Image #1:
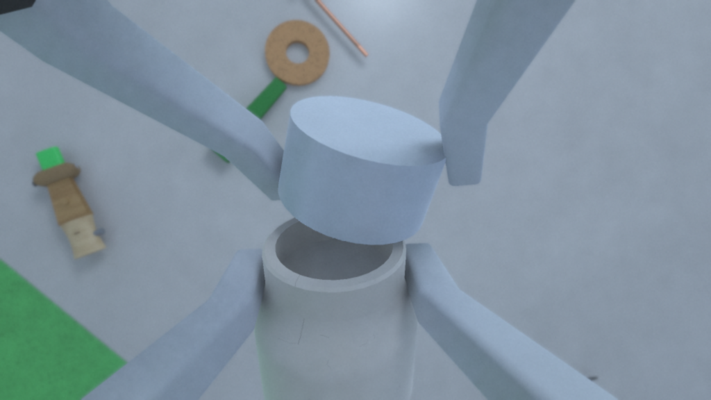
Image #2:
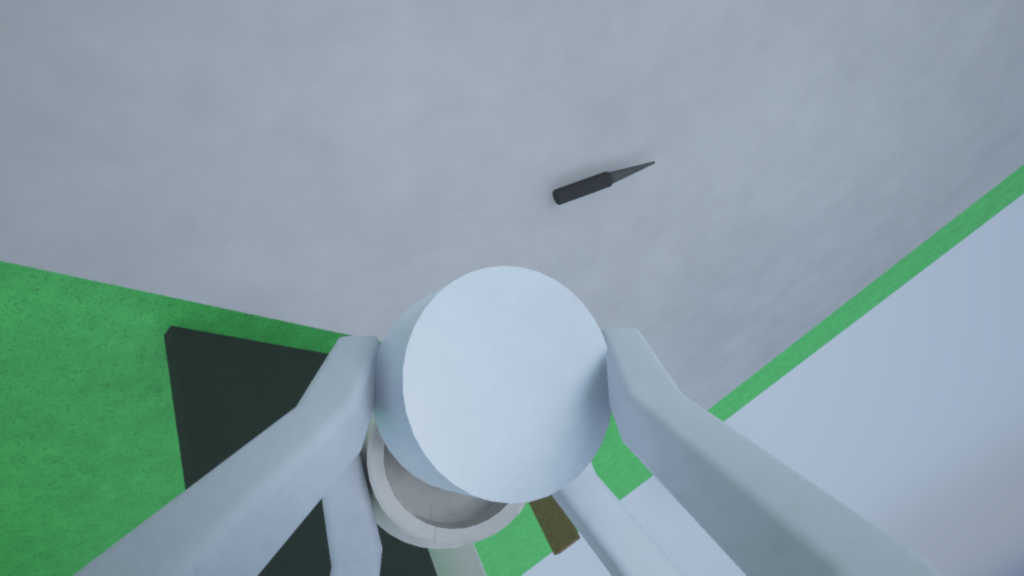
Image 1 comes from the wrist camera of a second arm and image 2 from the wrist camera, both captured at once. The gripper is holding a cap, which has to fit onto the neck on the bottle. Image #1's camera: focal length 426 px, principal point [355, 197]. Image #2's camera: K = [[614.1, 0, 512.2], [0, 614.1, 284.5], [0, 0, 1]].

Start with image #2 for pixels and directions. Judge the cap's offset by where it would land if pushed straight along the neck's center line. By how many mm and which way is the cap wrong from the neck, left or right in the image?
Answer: 1.6 mm right

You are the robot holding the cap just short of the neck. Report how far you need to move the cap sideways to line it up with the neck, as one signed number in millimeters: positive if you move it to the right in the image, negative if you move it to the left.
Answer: -1.6 mm

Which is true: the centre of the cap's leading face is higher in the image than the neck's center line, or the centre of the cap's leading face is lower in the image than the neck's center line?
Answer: higher

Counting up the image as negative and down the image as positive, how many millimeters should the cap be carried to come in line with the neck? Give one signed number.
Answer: +14.7 mm

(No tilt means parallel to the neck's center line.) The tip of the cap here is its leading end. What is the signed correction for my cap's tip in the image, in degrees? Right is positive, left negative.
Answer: 13°

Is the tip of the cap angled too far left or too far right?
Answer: Too far left

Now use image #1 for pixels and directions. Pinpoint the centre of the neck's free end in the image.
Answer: [334, 242]

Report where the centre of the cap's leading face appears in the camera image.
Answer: [352, 199]

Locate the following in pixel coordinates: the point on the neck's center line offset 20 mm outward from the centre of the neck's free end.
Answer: [332, 180]

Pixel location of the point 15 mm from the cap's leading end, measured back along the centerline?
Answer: [363, 156]

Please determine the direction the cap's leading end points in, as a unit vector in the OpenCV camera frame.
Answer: [-0.23, 0.84, 0.50]

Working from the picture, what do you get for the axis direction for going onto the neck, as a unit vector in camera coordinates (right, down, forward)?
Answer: [0.00, 0.89, 0.46]

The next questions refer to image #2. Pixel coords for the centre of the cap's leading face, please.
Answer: [469, 387]

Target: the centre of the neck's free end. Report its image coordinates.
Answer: [457, 452]

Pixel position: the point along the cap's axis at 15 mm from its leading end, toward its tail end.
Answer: [496, 383]

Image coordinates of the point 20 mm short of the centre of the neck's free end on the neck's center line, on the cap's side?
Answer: [470, 455]

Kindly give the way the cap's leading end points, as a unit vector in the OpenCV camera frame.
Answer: [-0.44, 0.21, 0.87]

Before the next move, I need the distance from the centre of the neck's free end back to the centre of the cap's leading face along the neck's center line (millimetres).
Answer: 7.0

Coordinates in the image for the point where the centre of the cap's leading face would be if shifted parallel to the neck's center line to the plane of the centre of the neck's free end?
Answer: [465, 389]

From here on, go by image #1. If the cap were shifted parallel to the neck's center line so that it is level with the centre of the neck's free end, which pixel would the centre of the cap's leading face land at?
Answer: [352, 218]
